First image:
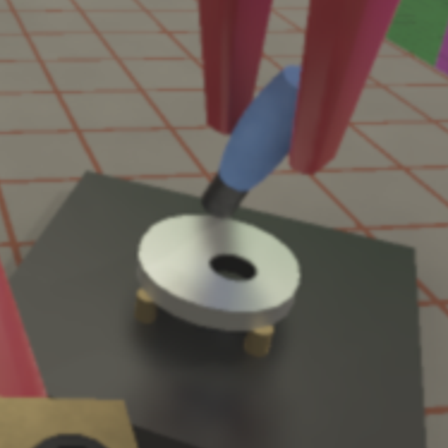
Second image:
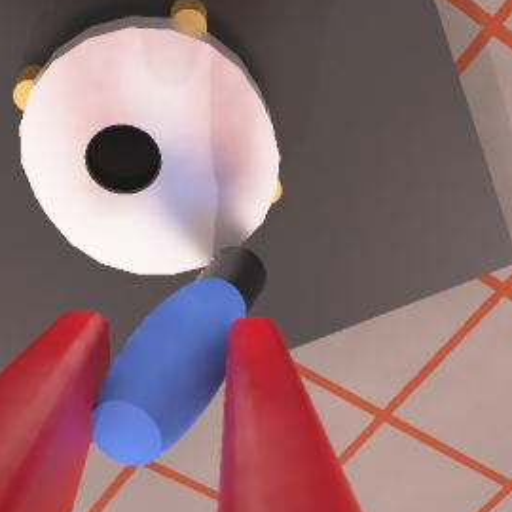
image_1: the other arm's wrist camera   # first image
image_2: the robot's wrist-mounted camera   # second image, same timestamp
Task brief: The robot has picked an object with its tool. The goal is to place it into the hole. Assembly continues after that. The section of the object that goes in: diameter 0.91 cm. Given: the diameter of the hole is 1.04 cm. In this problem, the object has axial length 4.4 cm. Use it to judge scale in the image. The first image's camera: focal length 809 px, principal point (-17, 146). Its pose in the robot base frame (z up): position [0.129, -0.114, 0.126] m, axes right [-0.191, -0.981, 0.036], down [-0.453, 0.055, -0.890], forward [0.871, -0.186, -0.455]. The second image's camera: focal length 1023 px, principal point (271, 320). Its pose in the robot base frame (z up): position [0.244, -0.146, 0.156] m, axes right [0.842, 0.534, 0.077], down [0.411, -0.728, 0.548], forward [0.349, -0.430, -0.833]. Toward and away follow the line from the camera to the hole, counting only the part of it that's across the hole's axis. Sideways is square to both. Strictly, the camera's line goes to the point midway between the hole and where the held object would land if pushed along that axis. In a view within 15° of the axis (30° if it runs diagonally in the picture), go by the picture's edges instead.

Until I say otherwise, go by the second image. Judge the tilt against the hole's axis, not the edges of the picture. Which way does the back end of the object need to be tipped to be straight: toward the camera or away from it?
The back end needs to be tipped away from the camera.
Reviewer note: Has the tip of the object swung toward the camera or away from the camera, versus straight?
The tip has swung 3° away from the camera.
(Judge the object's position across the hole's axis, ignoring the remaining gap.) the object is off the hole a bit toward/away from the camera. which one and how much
away, 18.0 mm
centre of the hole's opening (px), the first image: (233, 267)
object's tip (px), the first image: (216, 205)
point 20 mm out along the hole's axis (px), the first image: (249, 192)
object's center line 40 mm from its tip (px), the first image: (294, 92)
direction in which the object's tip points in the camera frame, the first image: [-0.24, 0.69, 0.69]
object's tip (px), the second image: (239, 271)
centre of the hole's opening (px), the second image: (123, 160)
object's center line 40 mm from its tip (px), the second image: (137, 415)
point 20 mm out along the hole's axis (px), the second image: (116, 224)
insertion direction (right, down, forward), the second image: [-0.08, -0.55, 0.83]
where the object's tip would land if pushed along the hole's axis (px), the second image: (238, 266)
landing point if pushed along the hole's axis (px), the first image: (215, 211)
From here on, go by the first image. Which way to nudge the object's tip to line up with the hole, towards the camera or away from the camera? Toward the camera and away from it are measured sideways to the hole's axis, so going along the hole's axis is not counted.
towards
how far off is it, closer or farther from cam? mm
farther, 23.9 mm
